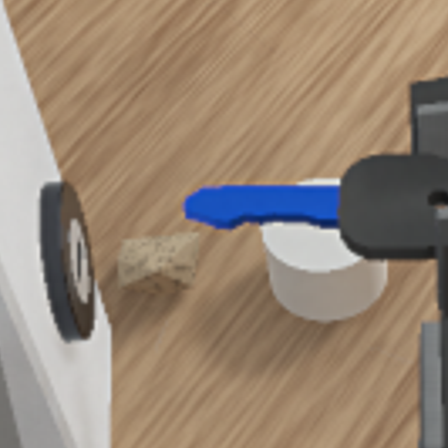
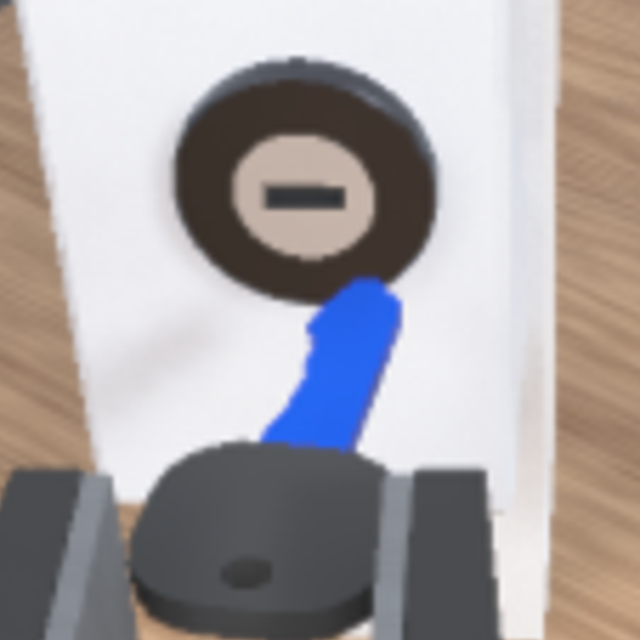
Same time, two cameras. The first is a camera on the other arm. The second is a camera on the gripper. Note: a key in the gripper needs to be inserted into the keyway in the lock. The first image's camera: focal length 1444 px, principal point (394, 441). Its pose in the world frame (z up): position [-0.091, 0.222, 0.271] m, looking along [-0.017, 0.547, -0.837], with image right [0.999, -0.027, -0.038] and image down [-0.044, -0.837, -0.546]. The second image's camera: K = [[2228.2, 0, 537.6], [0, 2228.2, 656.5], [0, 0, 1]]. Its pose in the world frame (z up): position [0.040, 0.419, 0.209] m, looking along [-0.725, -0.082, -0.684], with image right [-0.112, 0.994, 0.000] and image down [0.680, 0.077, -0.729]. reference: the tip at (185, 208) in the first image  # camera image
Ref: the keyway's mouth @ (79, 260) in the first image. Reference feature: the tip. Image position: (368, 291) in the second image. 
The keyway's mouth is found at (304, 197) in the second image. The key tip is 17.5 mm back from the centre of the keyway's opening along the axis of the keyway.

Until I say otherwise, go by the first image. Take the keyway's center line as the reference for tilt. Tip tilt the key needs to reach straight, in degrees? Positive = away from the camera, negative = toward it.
-5.2°
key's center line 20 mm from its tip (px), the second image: (316, 422)
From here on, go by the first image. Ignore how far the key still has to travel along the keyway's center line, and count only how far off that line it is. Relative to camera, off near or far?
Far
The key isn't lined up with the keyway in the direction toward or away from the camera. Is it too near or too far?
Too far
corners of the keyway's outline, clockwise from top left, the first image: (77, 236), (81, 247), (80, 285), (76, 274)
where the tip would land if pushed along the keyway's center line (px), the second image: (386, 188)
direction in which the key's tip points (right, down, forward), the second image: [0.17, -0.67, 0.72]
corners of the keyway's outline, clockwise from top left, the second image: (261, 183), (344, 185), (346, 210), (264, 208)
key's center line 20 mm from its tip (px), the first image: (306, 207)
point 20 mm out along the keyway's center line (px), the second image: (278, 315)
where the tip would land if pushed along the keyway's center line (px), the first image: (78, 219)
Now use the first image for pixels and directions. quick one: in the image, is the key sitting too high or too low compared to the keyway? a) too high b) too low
a
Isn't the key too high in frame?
Yes
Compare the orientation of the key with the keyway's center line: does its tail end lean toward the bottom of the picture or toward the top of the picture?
down
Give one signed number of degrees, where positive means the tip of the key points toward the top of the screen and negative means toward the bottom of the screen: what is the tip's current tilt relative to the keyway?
5.2
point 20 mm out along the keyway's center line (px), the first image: (202, 248)
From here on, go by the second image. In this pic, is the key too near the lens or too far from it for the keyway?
Too near
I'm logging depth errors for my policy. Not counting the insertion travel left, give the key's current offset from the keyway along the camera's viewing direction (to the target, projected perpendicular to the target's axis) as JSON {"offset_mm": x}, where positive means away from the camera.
{"offset_mm": -3}
